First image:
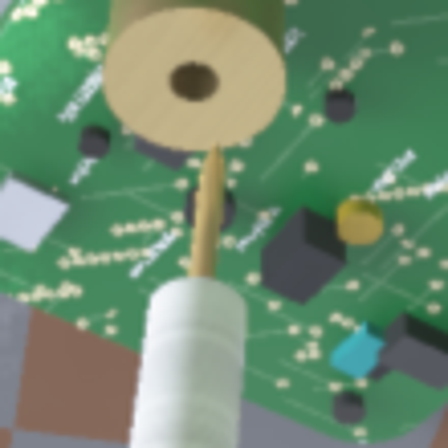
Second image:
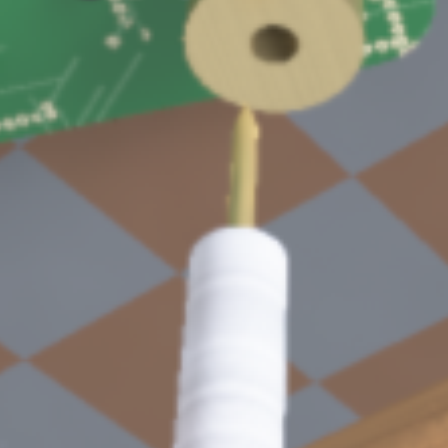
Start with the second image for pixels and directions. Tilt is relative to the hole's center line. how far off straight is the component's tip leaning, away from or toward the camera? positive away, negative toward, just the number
+2.4°
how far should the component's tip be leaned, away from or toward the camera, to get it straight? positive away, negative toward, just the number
-2.4°
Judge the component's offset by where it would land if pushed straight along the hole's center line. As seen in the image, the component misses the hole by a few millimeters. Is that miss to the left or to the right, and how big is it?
To the left, 2.5 mm
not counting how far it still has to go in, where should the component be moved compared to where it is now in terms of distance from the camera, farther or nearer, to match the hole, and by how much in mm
nearer, 1.3 mm
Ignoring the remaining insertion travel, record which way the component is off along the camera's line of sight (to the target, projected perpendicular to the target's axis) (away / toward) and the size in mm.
Away, 1.3 mm
